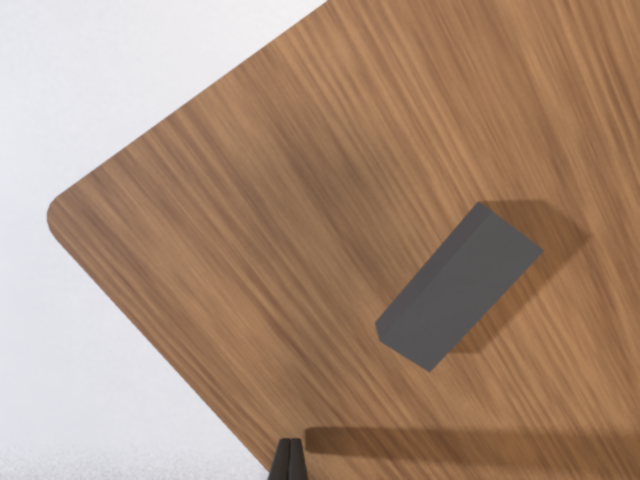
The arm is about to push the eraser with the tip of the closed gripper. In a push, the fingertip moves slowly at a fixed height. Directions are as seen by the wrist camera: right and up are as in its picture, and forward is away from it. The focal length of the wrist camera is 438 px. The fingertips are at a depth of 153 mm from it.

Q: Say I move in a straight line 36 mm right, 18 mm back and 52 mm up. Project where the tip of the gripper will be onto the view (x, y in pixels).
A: (405, 307)

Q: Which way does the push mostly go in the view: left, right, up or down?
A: up

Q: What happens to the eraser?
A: It slides, and turns clockwise by about 15° (seen from above).

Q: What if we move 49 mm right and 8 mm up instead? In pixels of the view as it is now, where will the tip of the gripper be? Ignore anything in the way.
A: (431, 425)

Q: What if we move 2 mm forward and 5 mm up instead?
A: (291, 432)

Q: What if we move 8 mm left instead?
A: (267, 448)

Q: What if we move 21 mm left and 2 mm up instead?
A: (231, 444)
